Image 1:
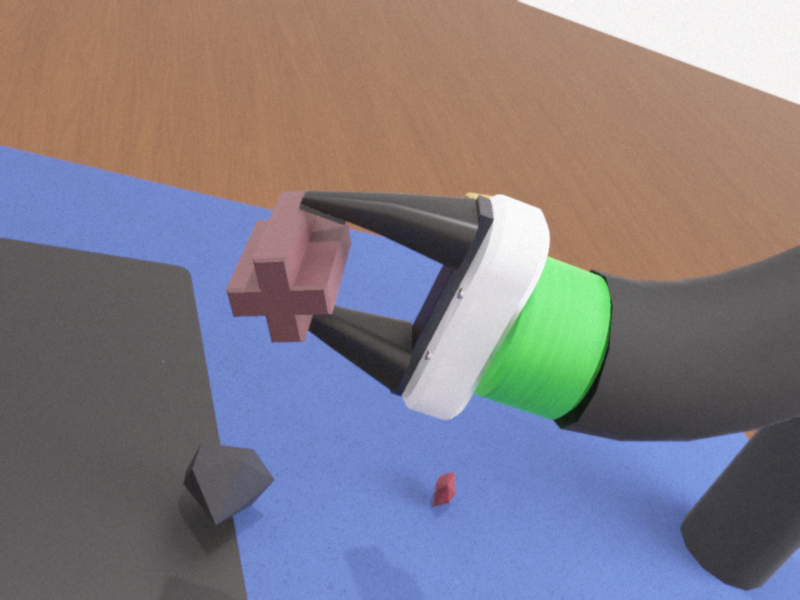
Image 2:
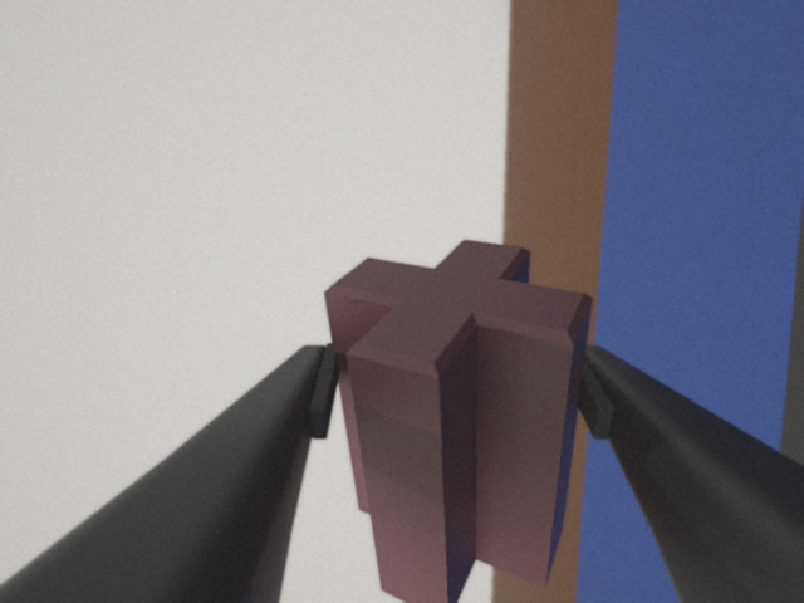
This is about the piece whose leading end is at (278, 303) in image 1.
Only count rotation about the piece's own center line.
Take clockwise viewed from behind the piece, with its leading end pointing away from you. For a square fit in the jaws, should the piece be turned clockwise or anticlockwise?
Anticlockwise
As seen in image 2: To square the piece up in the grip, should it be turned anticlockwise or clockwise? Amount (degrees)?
Anticlockwise, 28°
